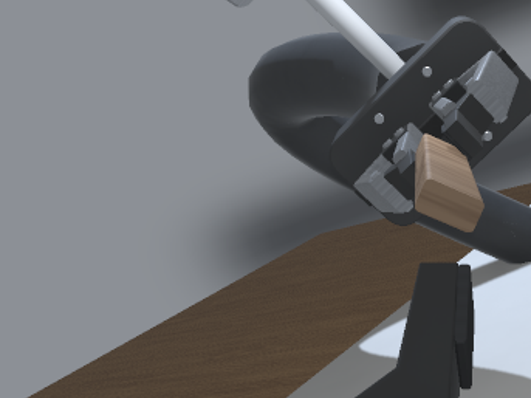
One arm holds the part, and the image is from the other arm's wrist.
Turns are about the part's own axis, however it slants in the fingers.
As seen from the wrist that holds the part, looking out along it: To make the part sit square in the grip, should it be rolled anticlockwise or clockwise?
Anticlockwise
